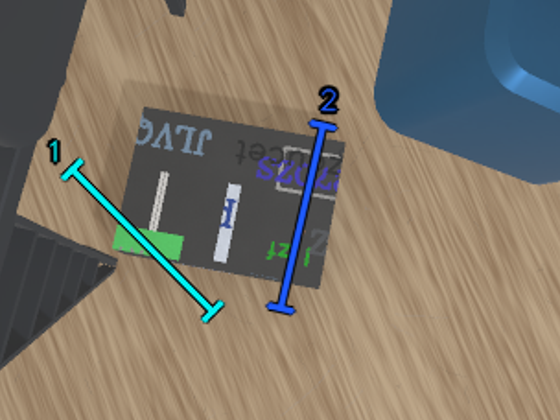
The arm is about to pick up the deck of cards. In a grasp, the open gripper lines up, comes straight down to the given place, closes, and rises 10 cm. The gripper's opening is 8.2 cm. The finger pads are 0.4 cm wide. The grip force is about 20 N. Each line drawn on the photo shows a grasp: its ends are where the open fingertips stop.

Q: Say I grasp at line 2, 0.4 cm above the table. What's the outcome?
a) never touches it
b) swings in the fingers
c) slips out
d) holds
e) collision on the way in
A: d
